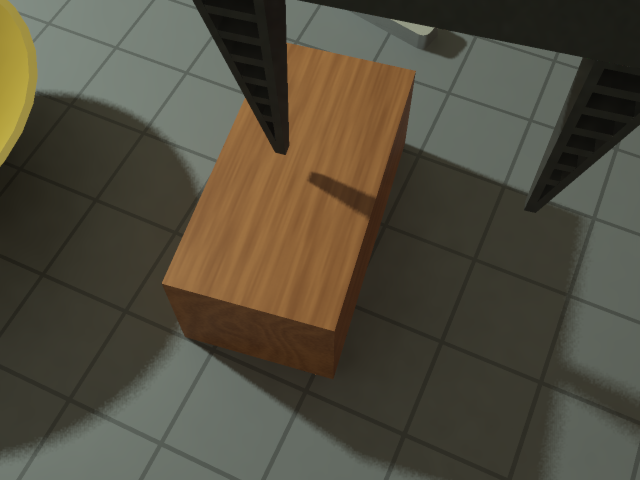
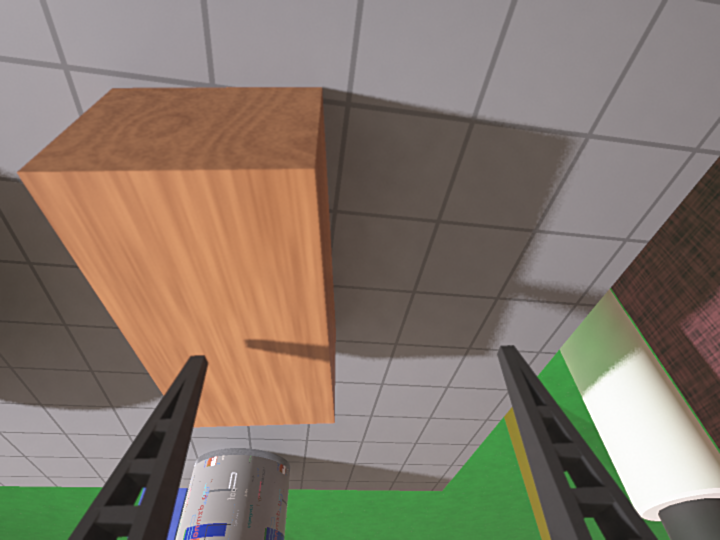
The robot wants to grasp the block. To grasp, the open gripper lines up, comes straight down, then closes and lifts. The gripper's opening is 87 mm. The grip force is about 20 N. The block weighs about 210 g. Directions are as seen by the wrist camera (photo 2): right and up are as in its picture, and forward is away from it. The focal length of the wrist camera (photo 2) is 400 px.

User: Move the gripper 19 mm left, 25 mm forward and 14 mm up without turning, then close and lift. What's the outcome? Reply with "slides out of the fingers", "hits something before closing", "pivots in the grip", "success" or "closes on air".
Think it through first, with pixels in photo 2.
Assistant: Open fingertips: (179, 305) and (421, 298)
Their height above the table: 28 mm
Way in: a finger hits the block at (150, 356).
Answer: hits something before closing

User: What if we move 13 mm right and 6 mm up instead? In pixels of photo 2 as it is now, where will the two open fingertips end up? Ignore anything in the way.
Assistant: (249, 338) and (540, 329)

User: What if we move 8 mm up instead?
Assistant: (206, 331) and (498, 322)
